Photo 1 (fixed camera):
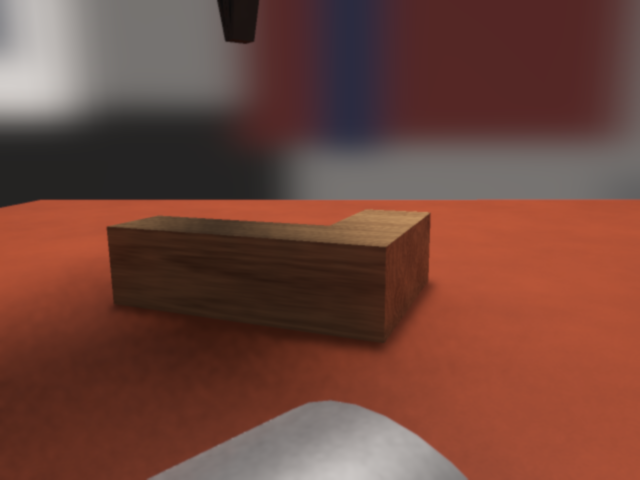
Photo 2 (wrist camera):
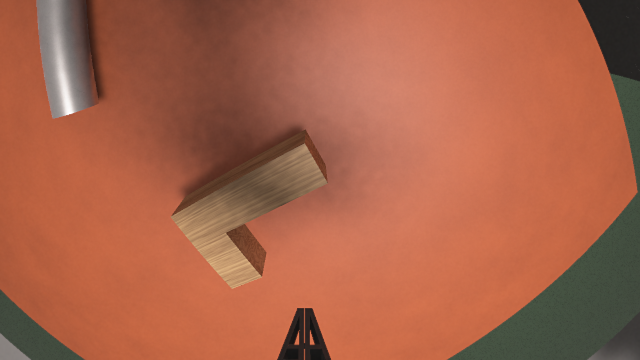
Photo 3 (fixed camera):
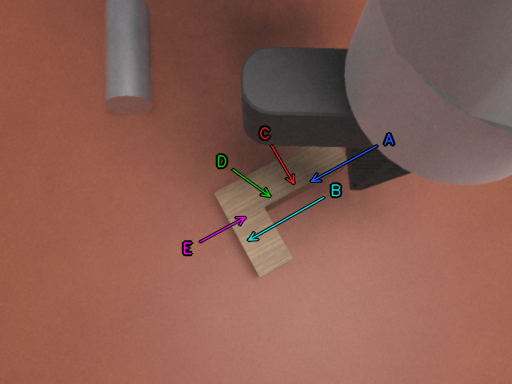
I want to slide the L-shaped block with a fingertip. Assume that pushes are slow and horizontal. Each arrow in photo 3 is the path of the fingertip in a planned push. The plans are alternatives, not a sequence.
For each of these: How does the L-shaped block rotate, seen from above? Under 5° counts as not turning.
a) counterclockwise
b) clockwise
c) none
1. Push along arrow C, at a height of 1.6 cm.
b
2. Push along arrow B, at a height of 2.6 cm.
b
